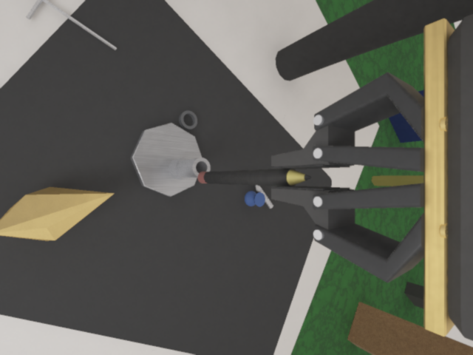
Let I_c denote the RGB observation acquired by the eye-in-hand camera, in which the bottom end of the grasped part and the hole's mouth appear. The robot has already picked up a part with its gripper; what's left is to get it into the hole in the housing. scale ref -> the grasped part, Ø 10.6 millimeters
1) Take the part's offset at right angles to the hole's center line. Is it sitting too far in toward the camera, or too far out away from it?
Too far in toward the camera
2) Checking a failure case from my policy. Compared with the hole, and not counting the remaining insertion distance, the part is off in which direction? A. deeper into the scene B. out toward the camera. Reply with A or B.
B
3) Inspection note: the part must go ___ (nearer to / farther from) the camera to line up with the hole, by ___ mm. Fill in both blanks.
Farther from, 5.2 mm
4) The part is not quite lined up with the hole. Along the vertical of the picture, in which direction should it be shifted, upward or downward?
Upward
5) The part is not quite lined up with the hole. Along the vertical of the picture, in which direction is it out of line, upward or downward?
Downward
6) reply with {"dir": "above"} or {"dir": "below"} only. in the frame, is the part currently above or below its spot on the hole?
{"dir": "below"}
